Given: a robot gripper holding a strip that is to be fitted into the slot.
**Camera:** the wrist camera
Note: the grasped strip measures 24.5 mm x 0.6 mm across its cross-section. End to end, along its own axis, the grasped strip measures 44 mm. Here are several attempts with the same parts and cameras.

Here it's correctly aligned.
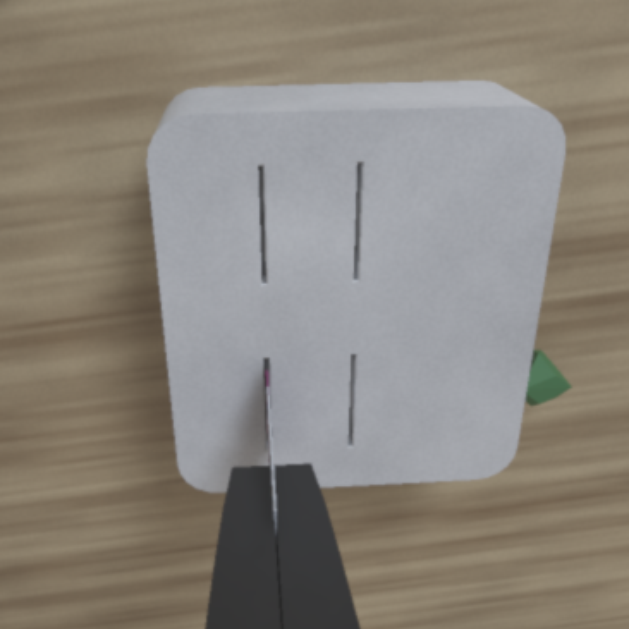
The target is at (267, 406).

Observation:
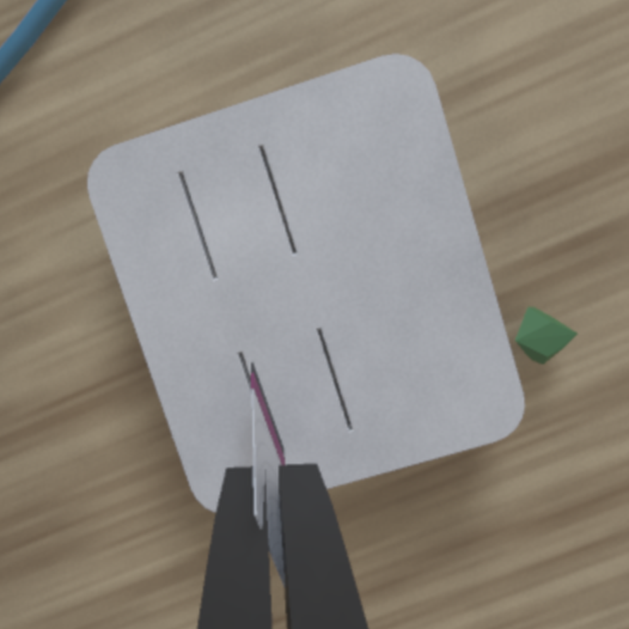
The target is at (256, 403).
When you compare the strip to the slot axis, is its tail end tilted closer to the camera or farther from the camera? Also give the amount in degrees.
Farther, 16°
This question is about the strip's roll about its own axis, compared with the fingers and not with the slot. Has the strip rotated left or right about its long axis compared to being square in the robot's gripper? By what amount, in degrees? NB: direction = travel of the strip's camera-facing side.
Left, 15°
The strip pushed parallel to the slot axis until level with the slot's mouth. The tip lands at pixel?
(269, 399)

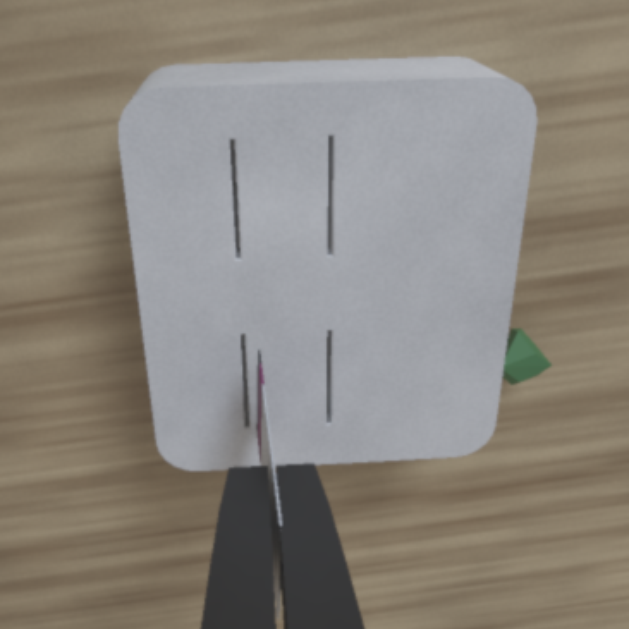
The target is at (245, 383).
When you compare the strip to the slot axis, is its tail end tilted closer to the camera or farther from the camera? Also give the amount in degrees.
Farther, 11°
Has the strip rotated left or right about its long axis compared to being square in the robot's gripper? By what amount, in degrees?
Right, 2°
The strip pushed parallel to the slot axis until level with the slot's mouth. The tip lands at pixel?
(257, 382)

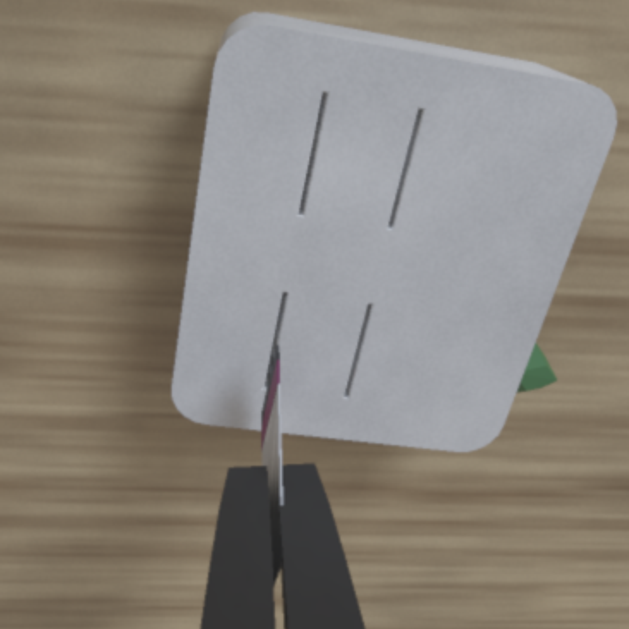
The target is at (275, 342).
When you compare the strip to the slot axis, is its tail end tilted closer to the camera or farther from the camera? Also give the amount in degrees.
Farther, 19°
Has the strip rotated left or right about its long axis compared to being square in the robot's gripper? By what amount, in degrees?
Right, 8°
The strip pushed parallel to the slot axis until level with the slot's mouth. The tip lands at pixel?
(268, 363)

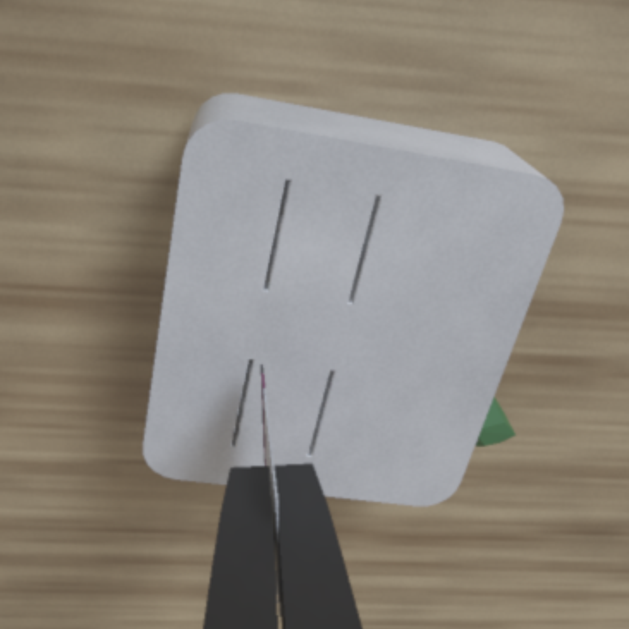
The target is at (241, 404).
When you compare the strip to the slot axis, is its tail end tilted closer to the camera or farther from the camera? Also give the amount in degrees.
Closer, 3°
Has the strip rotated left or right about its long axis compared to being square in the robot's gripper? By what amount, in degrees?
0°
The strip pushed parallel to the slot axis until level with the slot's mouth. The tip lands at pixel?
(262, 395)

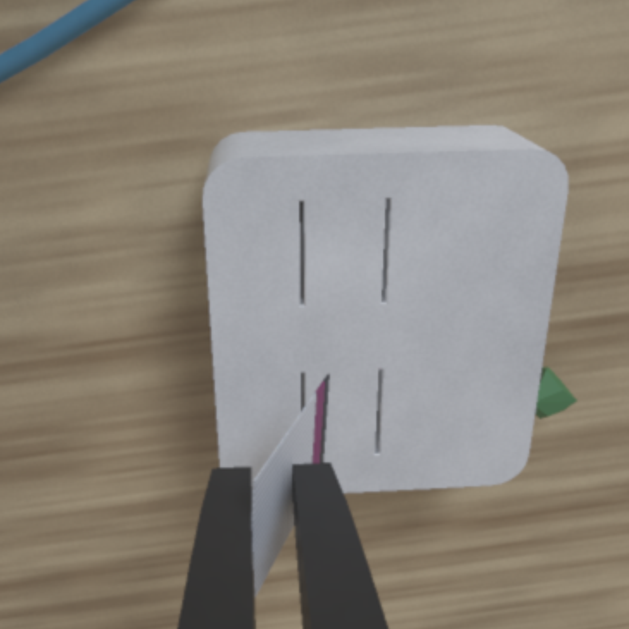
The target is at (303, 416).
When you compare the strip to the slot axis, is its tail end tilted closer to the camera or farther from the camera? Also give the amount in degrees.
Closer, 11°
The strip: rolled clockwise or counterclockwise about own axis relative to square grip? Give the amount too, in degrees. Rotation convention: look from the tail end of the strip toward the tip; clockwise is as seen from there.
Clockwise, 4°
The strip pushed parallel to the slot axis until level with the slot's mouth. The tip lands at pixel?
(318, 388)

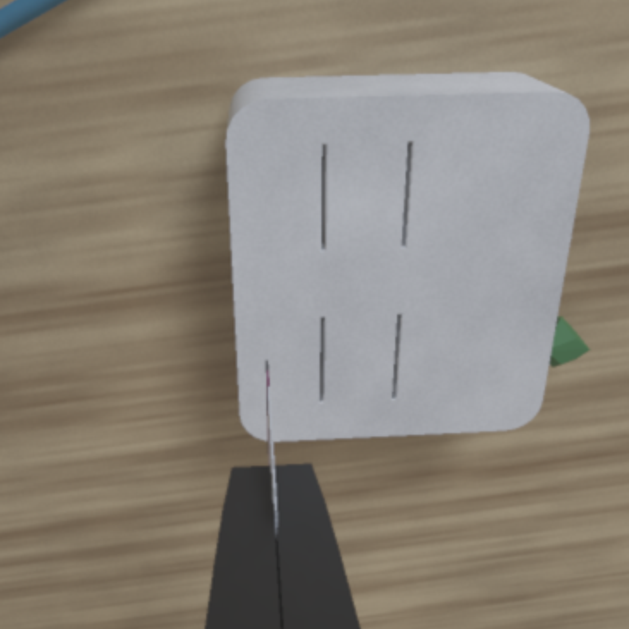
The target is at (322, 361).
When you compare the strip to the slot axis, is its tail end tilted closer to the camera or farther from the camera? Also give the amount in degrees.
0°
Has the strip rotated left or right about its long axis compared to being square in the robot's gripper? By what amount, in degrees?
Right, 1°
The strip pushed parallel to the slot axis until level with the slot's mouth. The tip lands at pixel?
(265, 358)

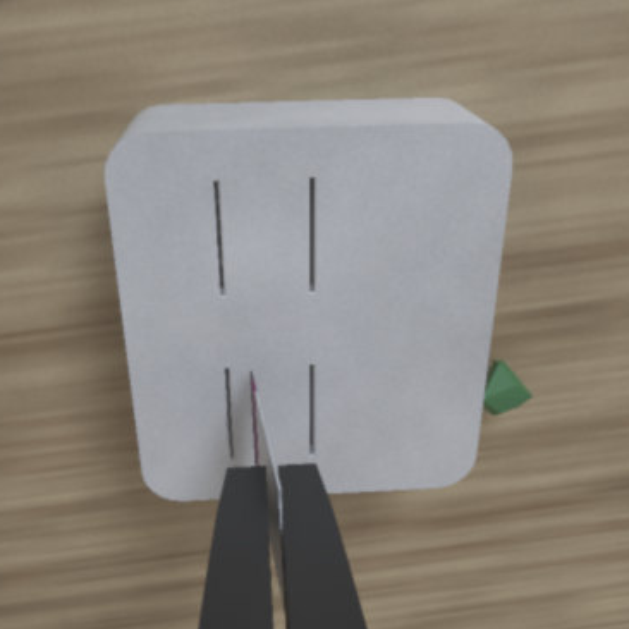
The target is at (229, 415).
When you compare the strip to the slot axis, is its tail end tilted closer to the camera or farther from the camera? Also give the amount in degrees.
Closer, 8°
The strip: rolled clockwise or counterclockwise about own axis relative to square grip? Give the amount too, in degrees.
Counterclockwise, 1°
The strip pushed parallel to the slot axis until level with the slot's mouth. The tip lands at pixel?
(253, 413)
